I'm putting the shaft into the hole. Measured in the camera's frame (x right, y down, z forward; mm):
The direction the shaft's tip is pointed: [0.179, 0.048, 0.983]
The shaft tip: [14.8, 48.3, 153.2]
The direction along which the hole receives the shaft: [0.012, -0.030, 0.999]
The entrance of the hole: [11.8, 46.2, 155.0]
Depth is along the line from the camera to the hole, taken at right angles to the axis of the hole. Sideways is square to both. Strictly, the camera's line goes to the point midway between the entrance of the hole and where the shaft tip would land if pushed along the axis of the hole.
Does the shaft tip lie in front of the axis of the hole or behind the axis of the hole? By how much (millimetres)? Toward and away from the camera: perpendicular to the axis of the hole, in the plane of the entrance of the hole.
Behind, 2.6 mm
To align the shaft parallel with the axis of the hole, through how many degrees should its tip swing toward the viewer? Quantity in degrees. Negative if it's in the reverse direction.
6.5
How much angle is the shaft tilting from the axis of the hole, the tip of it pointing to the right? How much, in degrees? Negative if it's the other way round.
8.4
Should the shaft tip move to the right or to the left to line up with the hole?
Left
